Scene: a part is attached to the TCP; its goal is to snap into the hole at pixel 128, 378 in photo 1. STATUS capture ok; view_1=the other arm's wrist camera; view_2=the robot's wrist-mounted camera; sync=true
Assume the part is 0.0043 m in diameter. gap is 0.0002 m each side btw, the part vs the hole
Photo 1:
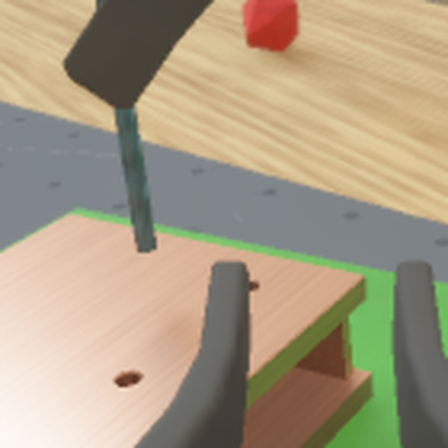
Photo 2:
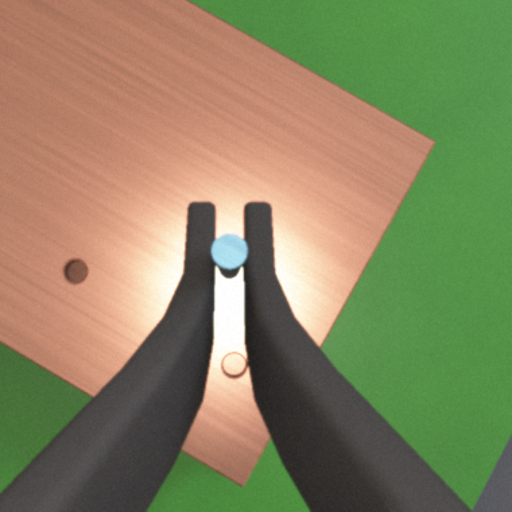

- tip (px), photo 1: (146, 248)
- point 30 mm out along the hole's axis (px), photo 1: (101, 228)
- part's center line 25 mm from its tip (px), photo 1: (128, 132)
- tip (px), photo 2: (229, 268)
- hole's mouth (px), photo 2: (74, 271)
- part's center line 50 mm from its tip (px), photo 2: (229, 257)
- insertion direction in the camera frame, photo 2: [-0.03, 0.14, 0.99]
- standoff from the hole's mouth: 10.5 mm
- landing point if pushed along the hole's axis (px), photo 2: (229, 270)
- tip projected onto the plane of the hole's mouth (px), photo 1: (154, 293)
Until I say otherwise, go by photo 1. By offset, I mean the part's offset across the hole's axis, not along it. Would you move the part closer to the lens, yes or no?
Yes
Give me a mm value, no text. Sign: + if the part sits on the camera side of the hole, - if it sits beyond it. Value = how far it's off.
-31.1
